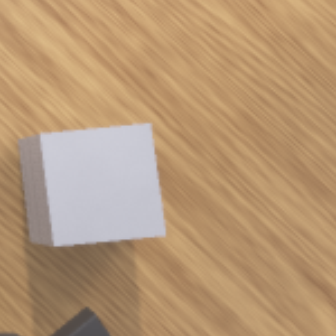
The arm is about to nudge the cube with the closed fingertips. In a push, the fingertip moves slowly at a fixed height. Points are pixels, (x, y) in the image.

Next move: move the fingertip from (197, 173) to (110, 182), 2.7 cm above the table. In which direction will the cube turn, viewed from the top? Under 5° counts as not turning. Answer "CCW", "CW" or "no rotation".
no rotation
